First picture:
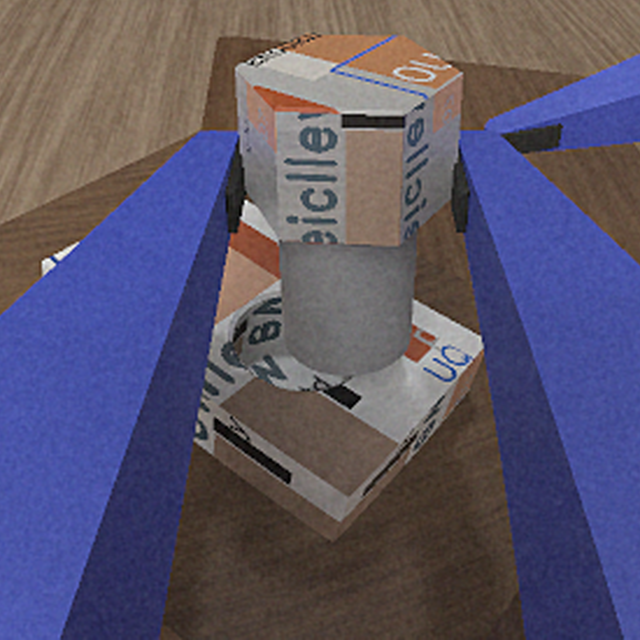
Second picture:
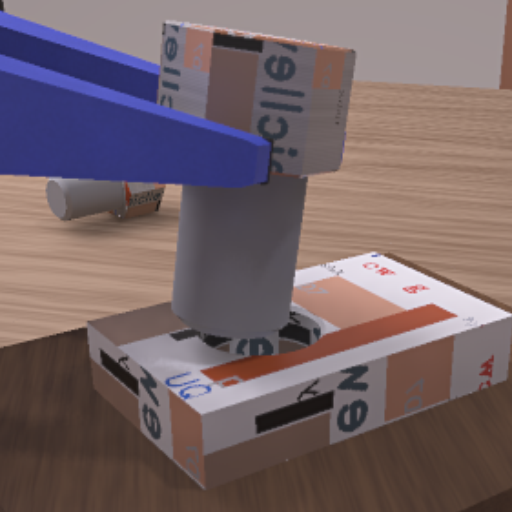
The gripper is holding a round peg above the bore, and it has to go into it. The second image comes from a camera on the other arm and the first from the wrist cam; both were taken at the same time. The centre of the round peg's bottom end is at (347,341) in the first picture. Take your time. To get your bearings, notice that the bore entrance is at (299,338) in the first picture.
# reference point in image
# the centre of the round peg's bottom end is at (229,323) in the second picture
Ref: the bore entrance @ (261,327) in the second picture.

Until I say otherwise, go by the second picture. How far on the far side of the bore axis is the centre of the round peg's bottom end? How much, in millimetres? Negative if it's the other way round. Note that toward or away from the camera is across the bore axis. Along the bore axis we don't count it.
-6.1
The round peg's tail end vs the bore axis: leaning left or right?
right
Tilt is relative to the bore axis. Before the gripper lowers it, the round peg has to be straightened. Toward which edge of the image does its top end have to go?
Left
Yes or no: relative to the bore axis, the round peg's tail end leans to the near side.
no
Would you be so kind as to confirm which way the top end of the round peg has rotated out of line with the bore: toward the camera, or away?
Away
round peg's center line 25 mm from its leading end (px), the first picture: (347,224)
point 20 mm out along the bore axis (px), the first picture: (315,256)
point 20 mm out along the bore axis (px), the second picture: (258,230)
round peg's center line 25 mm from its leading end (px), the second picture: (244,191)
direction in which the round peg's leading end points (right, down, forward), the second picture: [-0.15, 0.93, 0.34]
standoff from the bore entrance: 3.8 mm
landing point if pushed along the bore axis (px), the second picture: (230,341)
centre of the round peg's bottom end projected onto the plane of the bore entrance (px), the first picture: (343,355)
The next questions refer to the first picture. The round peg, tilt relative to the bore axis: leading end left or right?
right
